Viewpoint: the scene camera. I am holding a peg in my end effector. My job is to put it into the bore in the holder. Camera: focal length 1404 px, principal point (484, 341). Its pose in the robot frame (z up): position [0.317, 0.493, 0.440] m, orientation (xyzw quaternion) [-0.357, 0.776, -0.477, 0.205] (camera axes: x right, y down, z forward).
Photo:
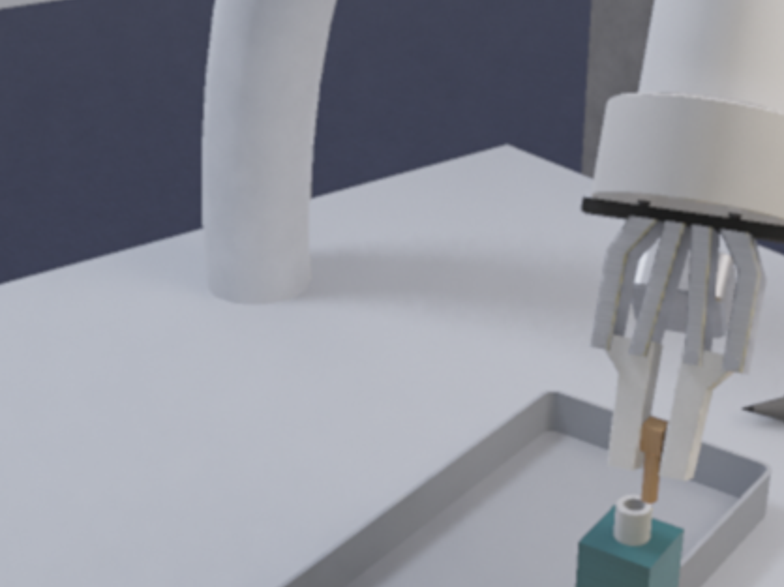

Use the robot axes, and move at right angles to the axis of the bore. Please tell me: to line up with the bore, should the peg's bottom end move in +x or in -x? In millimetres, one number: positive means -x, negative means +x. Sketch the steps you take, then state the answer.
Move right ≈ -5.5 mm, along [-0.76, -0.64, 0.00]
Move away from the camera ≈ 8.6 mm, along [0.64, -0.76, 0.00]
x: -5.5 × -0.76 + 8.6 × 0.64 = 9.7 mm
Answer: -9.7

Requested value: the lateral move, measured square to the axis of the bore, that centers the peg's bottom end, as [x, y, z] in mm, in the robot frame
[9.8, -3.0, 0.0]

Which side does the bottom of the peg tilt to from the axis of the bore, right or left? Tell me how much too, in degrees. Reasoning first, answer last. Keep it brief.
Bottom at (649, 501)
30 mm back along its center line: (655, 434)
If it were straight, that would be at (655, 435)
The difference has a component of 0.1 px right
At about 2.67 px/mm, that's 0.1 / 2.67 = 0.0 mm
Its top leans asin(0.0 / 30) = 0° that way
Answer: 0 degrees

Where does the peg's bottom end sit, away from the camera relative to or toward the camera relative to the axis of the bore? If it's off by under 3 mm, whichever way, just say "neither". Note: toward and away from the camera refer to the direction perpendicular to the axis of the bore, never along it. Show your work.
Bottom at (649, 501), bore at (634, 504)
Gap along the axis ≈ 8.0 mm
Pushed straight in, it lands at (647, 518)
Its miss has a component of 12.2 px toward the camera
Scale that way ≈ 1.43 px/mm
Offset = 12.2 / 1.43 = 8.5 mm
Answer: toward

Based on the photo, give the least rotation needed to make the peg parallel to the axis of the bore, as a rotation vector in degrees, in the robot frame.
[0, 0, 0]

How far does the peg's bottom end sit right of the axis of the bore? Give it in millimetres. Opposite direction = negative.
5.5

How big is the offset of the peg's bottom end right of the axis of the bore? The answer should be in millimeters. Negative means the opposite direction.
5.5

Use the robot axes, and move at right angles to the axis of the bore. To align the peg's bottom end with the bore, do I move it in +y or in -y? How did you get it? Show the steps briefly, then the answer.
Move right ≈ -5.5 mm, along [-0.76, -0.64, 0.00]
Move away from the camera ≈ 8.6 mm, along [0.64, -0.76, 0.00]
y: -5.5 × -0.64 + 8.6 × -0.76 = -3.0 mm
Answer: -y

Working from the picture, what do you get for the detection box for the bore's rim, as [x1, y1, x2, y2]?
[622, 498, 645, 511]

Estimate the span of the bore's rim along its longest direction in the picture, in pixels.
23 px

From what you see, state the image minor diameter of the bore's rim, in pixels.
13 px

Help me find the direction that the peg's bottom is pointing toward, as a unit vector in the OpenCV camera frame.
[-0.03, 0.89, 0.46]
